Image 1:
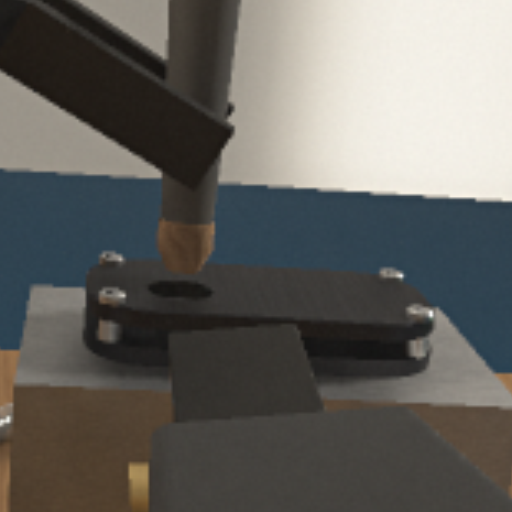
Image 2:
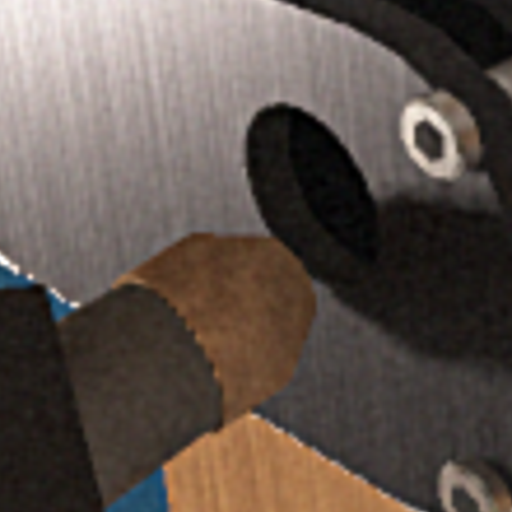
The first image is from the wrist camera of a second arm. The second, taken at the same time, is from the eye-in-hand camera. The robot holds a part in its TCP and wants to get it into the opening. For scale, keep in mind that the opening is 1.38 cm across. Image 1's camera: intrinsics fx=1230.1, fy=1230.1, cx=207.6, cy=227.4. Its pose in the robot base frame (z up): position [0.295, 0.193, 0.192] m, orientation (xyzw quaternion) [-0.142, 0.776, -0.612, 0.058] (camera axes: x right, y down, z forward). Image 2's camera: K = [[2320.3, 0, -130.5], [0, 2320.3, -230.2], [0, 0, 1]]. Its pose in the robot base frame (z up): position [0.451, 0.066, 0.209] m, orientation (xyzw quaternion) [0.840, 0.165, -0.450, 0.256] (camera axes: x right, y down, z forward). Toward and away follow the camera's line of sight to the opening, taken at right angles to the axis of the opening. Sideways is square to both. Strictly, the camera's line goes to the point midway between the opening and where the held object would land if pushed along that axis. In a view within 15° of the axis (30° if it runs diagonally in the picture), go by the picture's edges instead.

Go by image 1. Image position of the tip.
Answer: (182,270)
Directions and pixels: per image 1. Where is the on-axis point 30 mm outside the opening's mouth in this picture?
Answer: (191,156)
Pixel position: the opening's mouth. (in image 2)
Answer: (310,196)
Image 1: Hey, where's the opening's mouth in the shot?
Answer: (180,289)
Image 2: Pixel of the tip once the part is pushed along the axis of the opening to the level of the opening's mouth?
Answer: (311,264)
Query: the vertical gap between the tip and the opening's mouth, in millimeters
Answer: 2.7 mm
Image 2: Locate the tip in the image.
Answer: (284,278)
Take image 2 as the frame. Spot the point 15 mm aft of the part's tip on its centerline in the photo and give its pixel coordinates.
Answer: (126,381)
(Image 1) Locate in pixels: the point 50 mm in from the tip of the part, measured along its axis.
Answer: (201,46)
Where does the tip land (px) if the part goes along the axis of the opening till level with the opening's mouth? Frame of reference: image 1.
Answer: (181,282)
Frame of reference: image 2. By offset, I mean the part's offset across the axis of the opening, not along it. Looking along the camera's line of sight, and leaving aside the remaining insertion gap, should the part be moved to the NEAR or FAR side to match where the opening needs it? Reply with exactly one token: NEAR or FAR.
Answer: NEAR
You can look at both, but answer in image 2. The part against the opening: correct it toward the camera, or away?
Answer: toward the camera
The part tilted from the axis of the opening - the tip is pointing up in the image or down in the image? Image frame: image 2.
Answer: up
